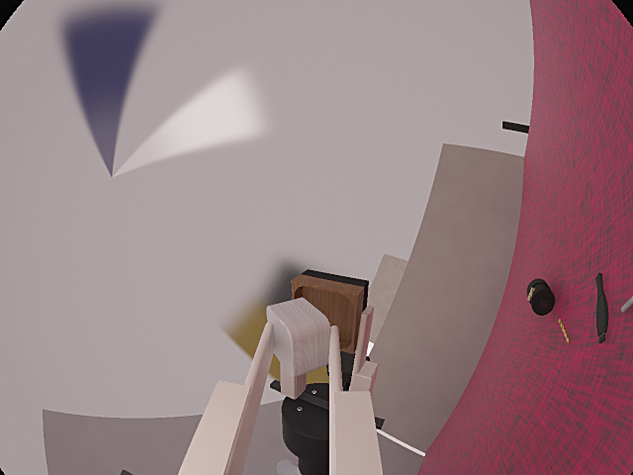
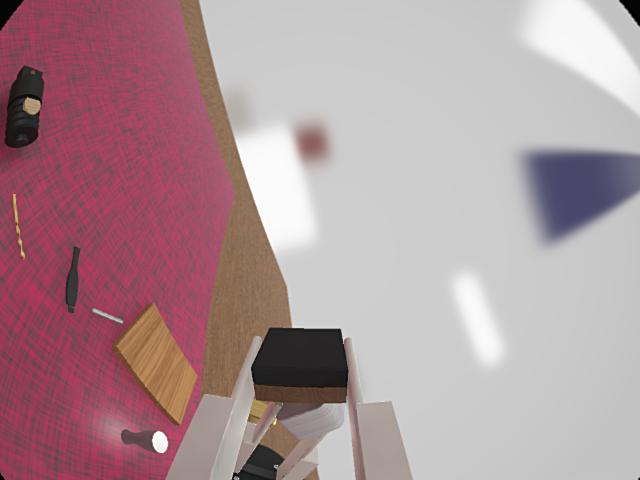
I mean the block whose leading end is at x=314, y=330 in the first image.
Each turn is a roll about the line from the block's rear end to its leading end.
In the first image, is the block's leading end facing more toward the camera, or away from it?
away

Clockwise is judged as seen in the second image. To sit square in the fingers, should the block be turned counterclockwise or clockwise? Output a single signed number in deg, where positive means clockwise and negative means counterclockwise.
-2
